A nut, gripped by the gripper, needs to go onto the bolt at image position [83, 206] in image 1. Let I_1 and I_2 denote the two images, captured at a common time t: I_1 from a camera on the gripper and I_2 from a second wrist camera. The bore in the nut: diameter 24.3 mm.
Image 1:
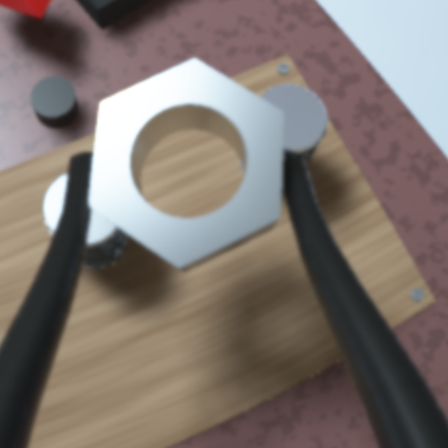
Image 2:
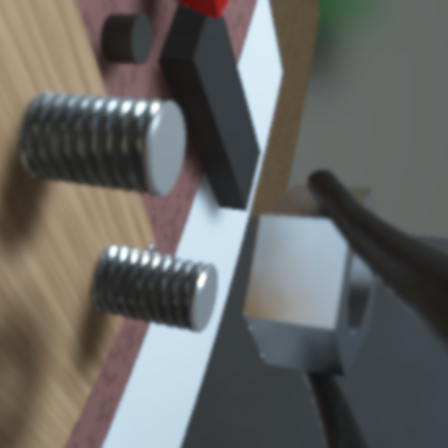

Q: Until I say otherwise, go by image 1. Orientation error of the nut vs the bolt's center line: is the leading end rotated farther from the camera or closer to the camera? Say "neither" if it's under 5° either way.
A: Farther
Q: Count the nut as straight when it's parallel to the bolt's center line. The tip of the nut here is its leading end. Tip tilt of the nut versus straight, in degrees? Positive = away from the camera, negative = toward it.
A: +7°
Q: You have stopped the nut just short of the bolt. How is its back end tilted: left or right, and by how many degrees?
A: Left, 7°
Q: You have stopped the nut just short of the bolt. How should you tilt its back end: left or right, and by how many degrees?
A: Right, 7°
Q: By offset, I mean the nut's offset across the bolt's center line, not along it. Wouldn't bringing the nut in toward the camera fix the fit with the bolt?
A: No
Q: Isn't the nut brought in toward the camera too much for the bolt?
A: Yes
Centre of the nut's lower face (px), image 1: (192, 179)
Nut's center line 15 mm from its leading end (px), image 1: (189, 165)
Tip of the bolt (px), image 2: (169, 149)
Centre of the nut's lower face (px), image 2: (280, 273)
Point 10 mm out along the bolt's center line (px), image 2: (208, 153)
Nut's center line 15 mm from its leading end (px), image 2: (339, 279)
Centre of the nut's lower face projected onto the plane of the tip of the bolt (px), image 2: (170, 255)
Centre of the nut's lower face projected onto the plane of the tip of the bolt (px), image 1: (185, 213)
